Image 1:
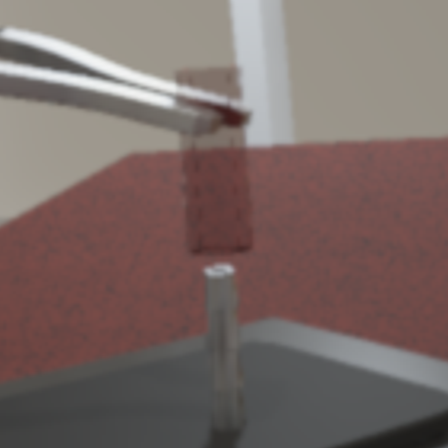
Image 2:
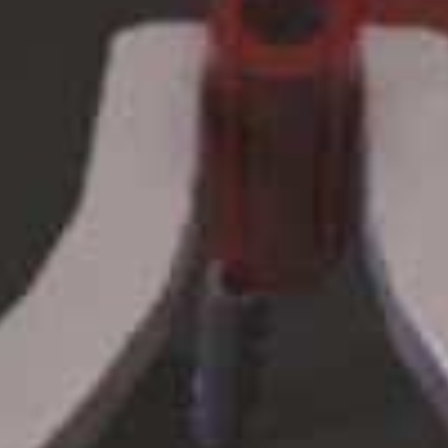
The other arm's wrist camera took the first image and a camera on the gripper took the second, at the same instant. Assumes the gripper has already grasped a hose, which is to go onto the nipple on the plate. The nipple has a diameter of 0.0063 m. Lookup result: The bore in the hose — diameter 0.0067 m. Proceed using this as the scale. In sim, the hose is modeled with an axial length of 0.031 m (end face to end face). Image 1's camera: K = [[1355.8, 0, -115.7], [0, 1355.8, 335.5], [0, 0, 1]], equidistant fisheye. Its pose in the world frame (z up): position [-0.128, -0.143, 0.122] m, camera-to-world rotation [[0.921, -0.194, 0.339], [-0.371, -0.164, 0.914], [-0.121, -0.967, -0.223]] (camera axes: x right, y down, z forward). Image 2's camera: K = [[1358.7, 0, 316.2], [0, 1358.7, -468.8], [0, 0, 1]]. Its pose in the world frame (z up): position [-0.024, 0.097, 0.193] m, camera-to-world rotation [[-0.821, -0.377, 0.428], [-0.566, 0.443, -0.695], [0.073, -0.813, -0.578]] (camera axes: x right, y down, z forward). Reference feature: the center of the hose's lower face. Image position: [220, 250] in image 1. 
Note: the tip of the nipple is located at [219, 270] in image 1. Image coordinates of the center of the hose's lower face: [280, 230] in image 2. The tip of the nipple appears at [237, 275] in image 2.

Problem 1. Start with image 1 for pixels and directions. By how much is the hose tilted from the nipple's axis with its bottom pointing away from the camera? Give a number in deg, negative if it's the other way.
-3

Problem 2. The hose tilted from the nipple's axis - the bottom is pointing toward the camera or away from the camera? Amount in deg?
toward, 3°

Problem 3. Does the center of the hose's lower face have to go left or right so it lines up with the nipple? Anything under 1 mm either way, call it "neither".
neither

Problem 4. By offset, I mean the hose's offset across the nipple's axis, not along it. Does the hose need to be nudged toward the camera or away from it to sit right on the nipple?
Away from it
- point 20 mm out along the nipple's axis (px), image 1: [210, 156]
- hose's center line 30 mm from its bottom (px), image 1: [208, 74]
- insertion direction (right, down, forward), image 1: [0.12, 0.97, 0.22]
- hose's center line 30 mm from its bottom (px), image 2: [284, 15]
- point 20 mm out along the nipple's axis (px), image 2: [248, 146]
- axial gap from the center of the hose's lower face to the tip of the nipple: 4 mm
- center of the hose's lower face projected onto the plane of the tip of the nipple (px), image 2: [278, 256]
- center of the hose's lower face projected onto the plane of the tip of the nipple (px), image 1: [222, 274]
